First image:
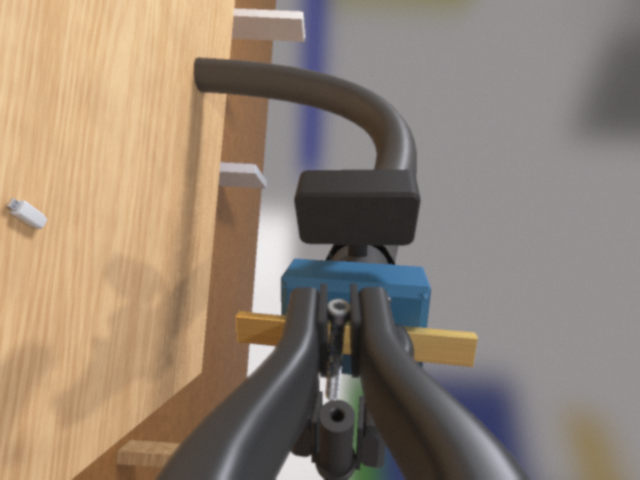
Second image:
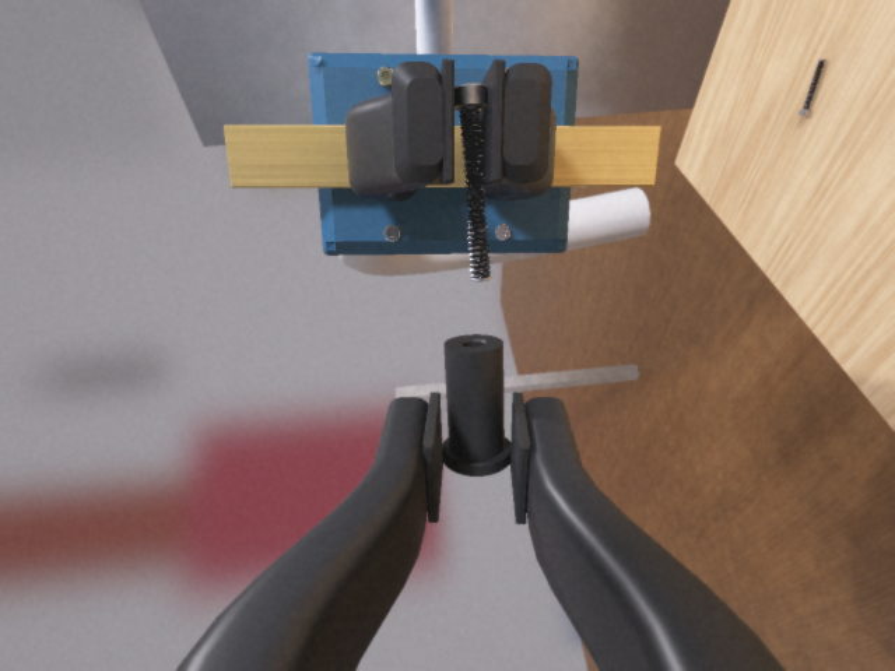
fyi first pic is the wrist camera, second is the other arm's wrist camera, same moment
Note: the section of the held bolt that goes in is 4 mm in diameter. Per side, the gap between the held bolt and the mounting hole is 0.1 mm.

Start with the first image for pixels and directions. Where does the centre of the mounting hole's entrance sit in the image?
(337, 414)
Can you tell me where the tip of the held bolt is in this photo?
(331, 395)
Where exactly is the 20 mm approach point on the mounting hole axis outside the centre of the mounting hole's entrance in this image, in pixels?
(339, 368)
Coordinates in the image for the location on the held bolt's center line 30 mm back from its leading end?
(338, 312)
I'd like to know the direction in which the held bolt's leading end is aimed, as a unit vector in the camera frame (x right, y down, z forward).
[-0.05, 0.89, 0.45]
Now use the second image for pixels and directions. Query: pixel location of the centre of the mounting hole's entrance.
(473, 342)
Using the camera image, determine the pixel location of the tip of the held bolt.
(480, 279)
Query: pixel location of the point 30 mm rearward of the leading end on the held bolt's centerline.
(469, 100)
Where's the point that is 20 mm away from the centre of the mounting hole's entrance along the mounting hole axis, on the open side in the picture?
(470, 232)
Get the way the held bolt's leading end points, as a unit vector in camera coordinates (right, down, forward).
[0.08, 0.96, 0.28]
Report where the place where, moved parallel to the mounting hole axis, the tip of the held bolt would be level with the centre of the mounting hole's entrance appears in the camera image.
(482, 338)
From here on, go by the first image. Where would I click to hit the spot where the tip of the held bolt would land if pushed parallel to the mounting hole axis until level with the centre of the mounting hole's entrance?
(330, 420)
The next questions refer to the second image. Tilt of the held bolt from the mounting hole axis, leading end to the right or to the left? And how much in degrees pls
right, 2.3°
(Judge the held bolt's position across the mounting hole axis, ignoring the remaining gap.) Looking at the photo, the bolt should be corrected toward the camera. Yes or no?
Yes
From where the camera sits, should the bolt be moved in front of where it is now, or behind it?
in front
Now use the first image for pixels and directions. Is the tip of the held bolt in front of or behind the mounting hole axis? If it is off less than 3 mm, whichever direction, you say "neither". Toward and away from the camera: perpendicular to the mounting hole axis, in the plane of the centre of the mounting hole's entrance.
neither
